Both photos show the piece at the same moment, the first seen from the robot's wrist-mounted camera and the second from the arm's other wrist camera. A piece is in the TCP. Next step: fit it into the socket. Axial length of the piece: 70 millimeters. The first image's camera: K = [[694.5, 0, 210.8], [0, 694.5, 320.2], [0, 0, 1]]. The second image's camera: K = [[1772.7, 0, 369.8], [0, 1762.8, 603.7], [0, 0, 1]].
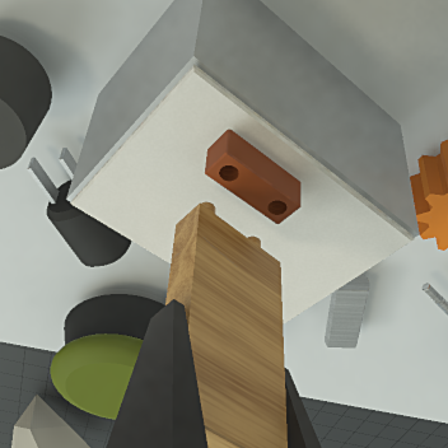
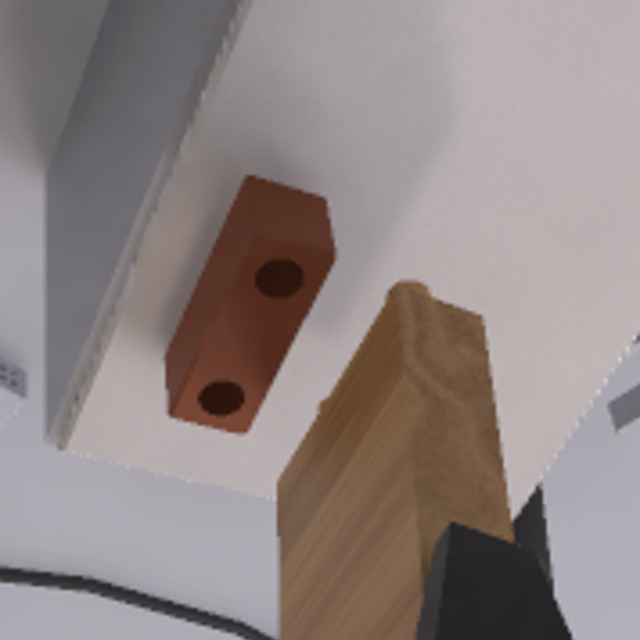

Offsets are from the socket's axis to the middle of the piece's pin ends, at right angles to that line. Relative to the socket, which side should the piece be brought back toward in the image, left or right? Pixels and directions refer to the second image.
Left
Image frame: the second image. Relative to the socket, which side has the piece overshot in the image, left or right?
Right
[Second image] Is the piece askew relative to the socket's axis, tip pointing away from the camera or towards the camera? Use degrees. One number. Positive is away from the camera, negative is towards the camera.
0.6
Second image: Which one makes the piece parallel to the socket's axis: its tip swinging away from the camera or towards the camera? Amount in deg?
0.6 deg towards
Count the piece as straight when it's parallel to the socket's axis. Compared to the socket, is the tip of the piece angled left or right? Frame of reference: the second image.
Right.
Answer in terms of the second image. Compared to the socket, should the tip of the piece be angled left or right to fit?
Left.
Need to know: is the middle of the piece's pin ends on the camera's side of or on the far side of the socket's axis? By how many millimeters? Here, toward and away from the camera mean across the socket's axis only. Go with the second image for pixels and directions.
3.6 mm to the far side
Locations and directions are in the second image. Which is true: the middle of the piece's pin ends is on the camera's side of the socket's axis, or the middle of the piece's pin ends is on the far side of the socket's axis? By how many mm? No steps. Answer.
3.6 mm to the far side
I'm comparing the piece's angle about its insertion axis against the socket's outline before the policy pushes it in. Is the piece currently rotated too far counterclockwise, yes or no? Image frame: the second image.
No.
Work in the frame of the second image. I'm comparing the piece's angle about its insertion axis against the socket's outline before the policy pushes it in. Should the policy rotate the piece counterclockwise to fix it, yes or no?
Yes.
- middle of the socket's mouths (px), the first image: (253, 190)
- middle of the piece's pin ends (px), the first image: (230, 224)
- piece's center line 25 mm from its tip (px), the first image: (227, 291)
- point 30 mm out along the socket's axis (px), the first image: (249, 279)
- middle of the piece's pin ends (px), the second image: (372, 352)
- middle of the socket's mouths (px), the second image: (249, 340)
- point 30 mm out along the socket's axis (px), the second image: (275, 551)
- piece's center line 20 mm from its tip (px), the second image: (381, 487)
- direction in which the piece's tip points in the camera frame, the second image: [-0.04, -0.74, 0.67]
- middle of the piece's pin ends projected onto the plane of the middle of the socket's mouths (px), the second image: (371, 349)
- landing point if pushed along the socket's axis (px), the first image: (230, 223)
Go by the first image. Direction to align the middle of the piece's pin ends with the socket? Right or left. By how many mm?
5.4 mm right
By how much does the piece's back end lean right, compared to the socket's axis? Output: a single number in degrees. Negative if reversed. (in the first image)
1.3
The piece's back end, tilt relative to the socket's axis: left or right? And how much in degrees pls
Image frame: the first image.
1.3 deg right
